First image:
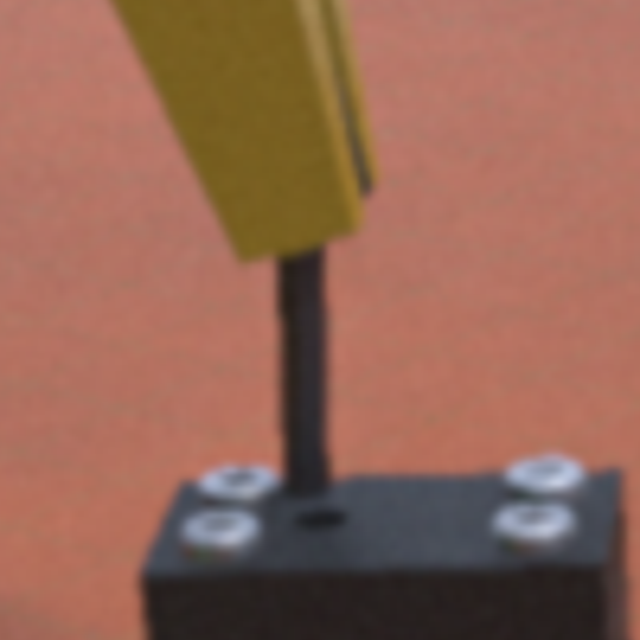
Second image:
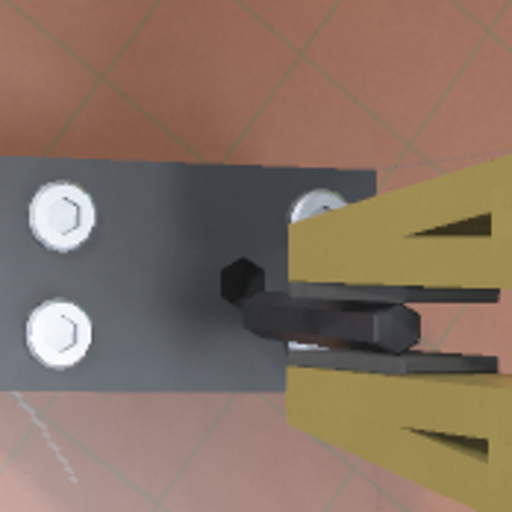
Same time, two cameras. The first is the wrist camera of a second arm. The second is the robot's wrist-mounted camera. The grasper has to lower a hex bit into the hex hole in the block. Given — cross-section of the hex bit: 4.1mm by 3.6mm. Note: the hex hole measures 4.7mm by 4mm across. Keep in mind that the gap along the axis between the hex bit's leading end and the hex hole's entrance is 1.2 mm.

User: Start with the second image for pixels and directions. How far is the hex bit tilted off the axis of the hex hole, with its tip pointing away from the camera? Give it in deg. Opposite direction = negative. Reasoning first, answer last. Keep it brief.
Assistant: If it were straight, the hex bit would be seen about 21° from end-on
It's seen about 18° from end-on
Its tail end leans 21 - 18 = 3° nearer to the camera, so its tip points further from the camera
Answer: 3
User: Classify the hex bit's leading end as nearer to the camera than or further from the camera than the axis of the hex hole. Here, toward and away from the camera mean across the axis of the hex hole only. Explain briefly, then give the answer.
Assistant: The second image: tip at (261, 314), hex hole at (243, 283)
The first image: tip at (306, 492), hex hole at (320, 519)
Let g be the gap along the axis, d the offset away from the second image's camera, and s the offset downward in the second image
s ≈ 2.5 mm
In the second image it looks 1.7 mm out along the axis: 0.35 g + 0.94 d - 0.02 s = 1.7
In the first image it looks 2.1 mm out along the axis: 0.94 g + 0.07 d + 0.34 s = 2.1
Solving: g = 1.2 mm, d = 1.4 mm
Answer: Further
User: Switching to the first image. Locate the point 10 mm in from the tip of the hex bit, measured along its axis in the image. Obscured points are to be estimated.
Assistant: (303, 365)
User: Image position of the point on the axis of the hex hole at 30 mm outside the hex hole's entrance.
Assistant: (287, 125)
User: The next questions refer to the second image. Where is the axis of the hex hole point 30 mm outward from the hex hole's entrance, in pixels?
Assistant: (386, 290)
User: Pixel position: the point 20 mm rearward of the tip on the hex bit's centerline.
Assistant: (340, 322)
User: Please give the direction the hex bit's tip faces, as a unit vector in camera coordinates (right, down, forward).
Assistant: [-0.26, 0.01, 0.97]
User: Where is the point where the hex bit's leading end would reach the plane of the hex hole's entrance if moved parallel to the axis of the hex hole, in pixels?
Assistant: (256, 314)
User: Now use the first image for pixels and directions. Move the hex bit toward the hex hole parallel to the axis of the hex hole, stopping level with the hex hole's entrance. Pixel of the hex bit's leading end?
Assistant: (308, 507)
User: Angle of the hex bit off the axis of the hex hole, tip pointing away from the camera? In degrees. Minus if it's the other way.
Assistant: 0
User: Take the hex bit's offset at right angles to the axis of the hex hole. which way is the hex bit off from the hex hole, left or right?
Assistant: left
